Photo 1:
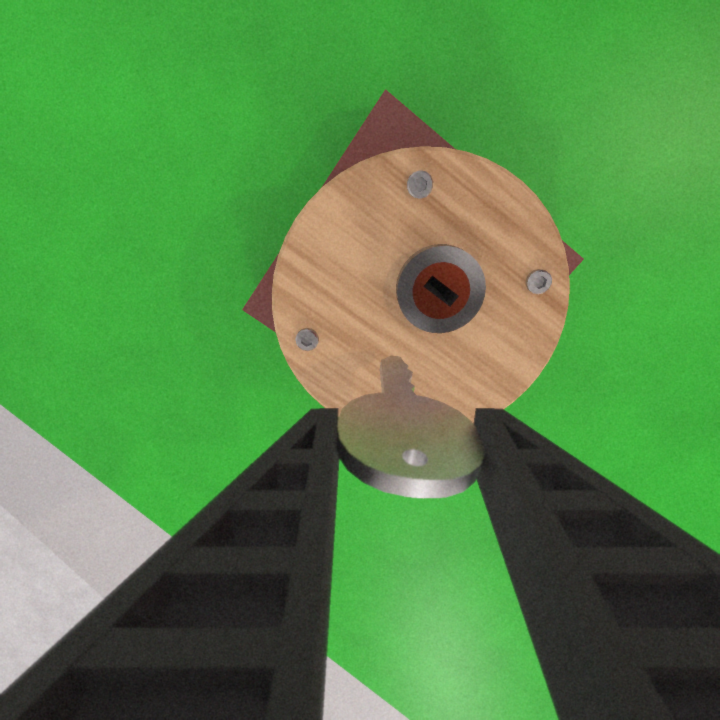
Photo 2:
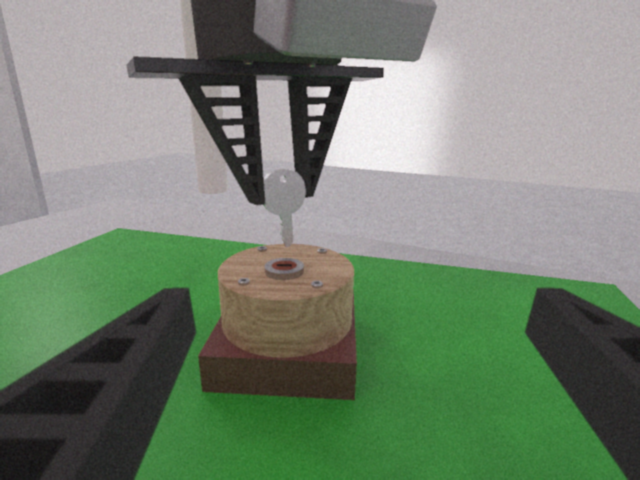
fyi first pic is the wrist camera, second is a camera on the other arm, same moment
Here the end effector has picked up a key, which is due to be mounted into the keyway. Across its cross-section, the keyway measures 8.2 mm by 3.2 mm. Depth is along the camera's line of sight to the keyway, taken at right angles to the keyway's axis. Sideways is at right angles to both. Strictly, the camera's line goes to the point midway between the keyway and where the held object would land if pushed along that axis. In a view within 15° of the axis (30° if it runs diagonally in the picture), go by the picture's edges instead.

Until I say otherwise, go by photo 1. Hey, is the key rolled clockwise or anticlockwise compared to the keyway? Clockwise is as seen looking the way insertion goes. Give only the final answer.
Anticlockwise
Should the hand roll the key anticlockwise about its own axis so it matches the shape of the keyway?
No
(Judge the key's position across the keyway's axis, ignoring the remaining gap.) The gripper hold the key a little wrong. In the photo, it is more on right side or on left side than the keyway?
Left side
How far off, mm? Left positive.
16 mm
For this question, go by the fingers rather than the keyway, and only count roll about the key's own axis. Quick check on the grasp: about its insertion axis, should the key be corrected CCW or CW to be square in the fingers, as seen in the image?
CCW
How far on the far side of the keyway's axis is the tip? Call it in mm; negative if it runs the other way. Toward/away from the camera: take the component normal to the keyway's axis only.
11
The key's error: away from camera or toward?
Away from the camera.
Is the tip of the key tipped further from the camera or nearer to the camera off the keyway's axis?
Nearer
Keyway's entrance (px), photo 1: (441, 291)
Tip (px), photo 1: (395, 360)
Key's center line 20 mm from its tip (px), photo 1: (402, 404)
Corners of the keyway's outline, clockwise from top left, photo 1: (432, 275), (459, 296), (450, 306), (423, 286)
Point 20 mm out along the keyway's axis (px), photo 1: (458, 313)
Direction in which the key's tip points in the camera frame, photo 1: [0.00, -0.42, 0.91]
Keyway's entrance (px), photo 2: (284, 265)
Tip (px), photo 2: (287, 246)
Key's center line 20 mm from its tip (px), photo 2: (284, 212)
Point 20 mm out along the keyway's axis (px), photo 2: (283, 229)
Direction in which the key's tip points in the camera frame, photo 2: [0.05, 0.96, 0.29]
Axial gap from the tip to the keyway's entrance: 3 mm
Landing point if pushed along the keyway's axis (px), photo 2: (287, 251)
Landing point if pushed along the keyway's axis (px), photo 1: (394, 356)
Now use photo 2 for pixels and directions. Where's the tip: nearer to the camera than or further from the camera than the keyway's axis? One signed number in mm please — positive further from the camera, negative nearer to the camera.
19
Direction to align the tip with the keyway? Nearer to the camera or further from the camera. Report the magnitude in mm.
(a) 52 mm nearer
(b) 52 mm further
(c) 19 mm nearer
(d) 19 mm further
c
